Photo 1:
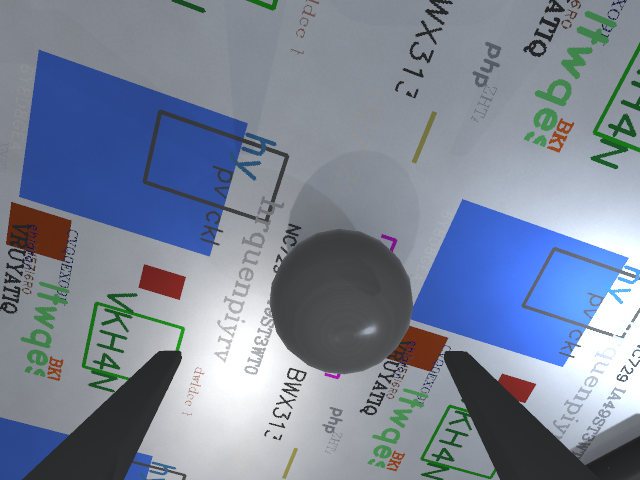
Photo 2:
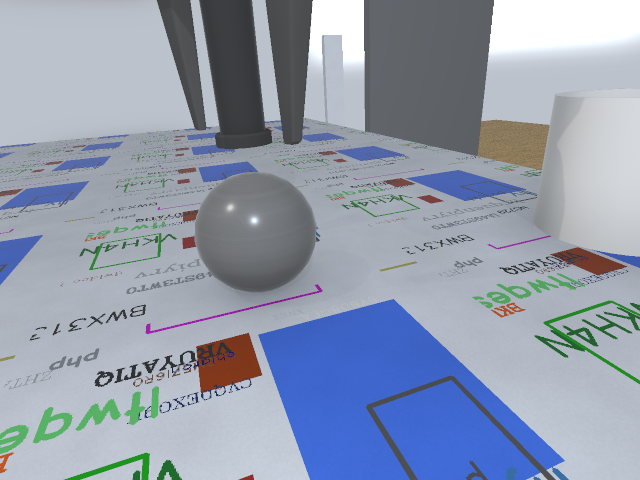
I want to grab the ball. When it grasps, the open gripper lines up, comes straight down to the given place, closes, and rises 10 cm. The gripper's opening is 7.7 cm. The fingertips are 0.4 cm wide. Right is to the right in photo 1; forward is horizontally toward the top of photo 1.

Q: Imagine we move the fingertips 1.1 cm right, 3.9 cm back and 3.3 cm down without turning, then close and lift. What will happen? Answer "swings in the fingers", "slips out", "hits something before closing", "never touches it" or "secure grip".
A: never touches it

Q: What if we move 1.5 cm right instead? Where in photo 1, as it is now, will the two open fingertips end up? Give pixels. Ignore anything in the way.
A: [233, 355] and [495, 355]

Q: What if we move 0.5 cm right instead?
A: [197, 355] and [459, 355]
